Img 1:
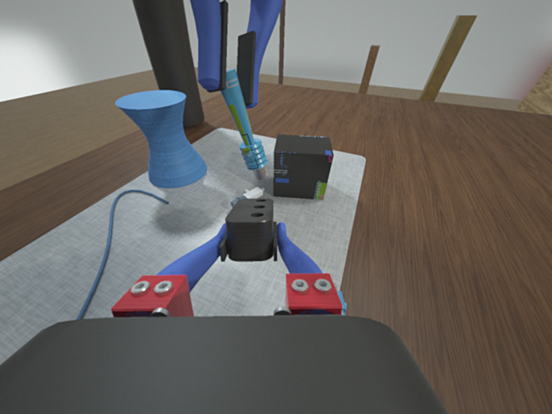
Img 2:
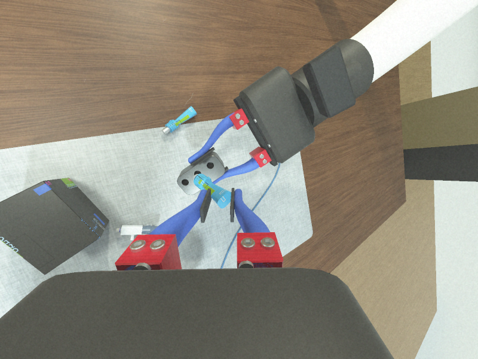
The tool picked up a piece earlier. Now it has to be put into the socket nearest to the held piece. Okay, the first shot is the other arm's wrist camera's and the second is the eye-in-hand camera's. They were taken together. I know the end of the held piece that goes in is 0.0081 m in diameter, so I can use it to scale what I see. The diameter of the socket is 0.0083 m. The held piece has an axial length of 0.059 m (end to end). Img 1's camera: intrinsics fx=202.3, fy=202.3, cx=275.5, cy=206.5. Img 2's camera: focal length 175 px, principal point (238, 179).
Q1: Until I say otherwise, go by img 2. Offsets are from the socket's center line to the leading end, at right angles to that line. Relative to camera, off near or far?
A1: Near

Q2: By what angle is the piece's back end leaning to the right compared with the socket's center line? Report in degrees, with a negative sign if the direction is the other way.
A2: 26

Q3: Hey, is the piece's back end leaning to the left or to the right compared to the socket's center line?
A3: Right
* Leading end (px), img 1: (261, 176)
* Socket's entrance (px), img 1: (259, 206)
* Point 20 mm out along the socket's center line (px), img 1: (258, 177)
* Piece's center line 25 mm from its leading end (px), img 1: (248, 139)
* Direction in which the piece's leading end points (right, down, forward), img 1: [0.26, 0.76, 0.60]
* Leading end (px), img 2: (196, 177)
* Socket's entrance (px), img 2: (197, 174)
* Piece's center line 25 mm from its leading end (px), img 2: (207, 185)
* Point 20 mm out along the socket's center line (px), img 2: (196, 180)
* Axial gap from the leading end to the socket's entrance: 21 mm
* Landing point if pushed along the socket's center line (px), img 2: (198, 171)
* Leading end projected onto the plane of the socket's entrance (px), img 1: (262, 207)

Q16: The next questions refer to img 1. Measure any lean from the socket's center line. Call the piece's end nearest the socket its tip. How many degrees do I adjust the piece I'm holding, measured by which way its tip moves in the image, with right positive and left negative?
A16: -16°

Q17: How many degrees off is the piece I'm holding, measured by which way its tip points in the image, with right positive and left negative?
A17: 16°

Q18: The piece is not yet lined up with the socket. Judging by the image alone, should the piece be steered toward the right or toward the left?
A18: Toward the left

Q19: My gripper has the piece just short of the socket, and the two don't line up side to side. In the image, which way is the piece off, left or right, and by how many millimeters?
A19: Right, 2 mm
